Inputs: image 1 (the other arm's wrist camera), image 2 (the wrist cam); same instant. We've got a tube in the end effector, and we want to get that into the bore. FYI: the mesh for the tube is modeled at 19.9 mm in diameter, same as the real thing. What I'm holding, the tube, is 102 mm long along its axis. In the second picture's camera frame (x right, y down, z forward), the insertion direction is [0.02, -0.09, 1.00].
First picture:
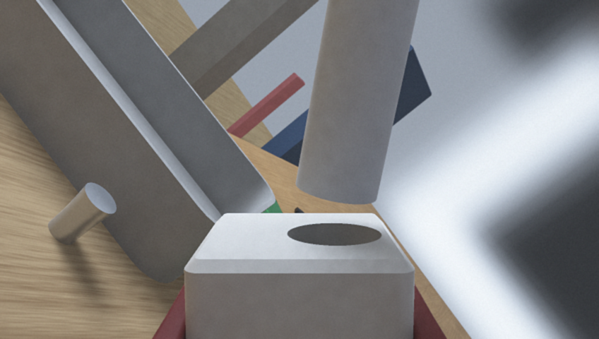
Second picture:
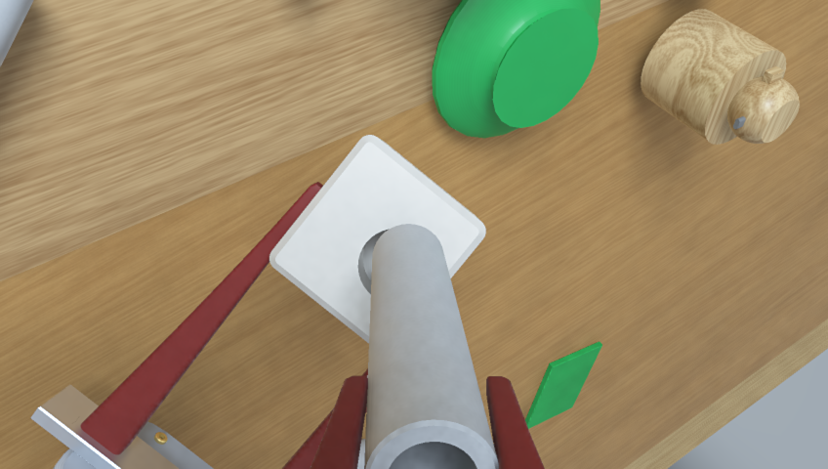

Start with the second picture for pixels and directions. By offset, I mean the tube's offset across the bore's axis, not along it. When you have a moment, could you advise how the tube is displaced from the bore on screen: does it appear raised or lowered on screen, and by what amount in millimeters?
Raised, 4 mm
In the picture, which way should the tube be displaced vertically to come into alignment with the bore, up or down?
Down
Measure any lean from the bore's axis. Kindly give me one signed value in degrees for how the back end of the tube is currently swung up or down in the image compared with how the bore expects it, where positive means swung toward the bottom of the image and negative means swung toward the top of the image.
+11°
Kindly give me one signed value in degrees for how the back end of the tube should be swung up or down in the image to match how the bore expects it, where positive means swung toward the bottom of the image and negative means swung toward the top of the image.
-11°
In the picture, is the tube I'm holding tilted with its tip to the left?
Yes
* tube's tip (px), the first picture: (336, 190)
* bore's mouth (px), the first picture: (334, 233)
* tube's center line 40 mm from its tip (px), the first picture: (369, 21)
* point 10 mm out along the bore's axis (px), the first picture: (334, 191)
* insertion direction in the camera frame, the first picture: [0.00, 0.99, 0.12]
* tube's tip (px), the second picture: (408, 258)
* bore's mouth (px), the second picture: (396, 266)
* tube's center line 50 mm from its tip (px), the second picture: (416, 333)
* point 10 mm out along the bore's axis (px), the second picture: (394, 271)
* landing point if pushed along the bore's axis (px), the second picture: (409, 254)
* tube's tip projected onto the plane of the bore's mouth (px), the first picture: (335, 228)
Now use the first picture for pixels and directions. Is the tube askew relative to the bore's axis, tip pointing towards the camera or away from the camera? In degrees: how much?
away, 6°
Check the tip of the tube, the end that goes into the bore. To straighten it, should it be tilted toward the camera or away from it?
Toward the camera
